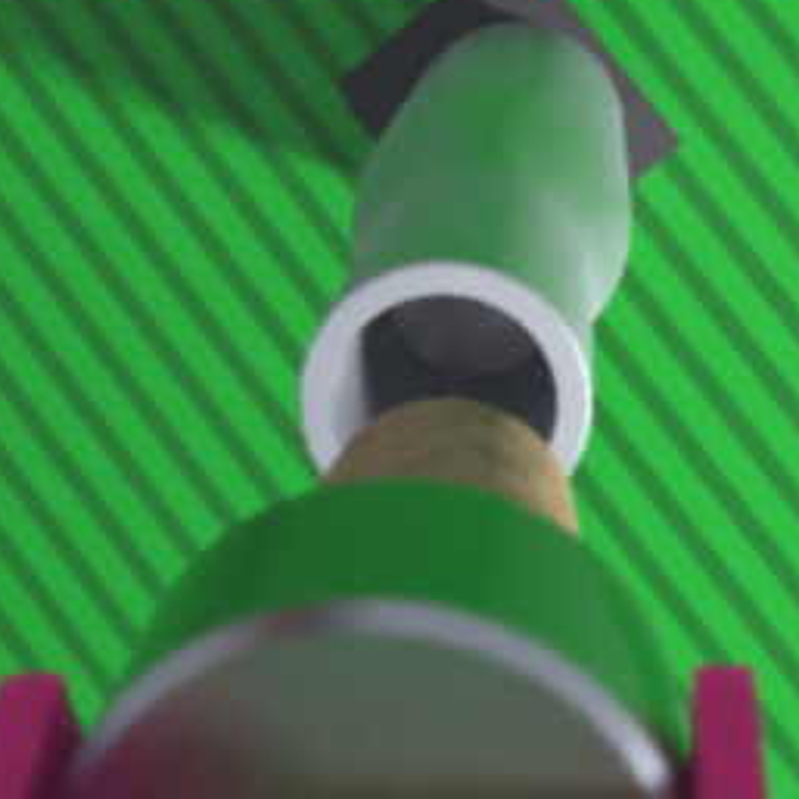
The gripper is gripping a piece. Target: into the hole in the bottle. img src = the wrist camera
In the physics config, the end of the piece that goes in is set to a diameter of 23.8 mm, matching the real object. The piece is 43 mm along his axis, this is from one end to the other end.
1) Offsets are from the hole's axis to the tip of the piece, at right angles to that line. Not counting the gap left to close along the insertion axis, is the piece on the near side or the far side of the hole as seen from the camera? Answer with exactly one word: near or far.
near

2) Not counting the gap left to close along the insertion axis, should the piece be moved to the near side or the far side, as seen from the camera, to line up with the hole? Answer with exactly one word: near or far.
far

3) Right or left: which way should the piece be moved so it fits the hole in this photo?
left

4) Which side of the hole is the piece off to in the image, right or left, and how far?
Right, 2.6 mm
